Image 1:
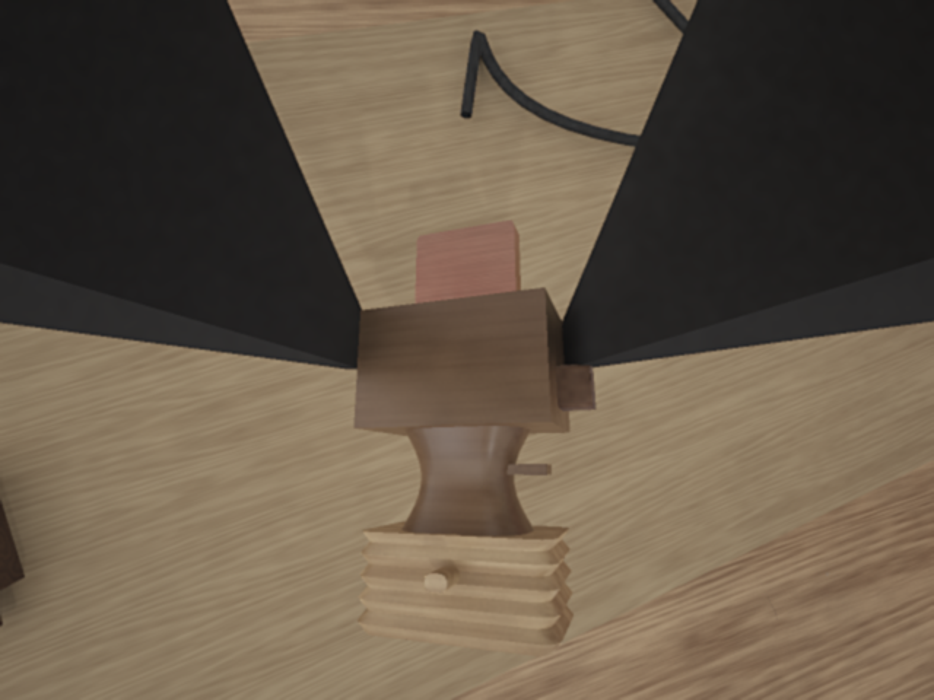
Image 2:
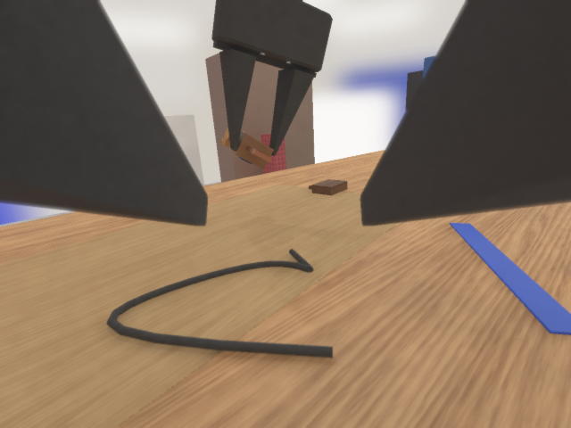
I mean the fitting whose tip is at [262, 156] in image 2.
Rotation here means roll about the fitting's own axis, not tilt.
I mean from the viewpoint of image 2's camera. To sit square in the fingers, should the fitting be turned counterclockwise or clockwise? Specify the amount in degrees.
19° counterclockwise
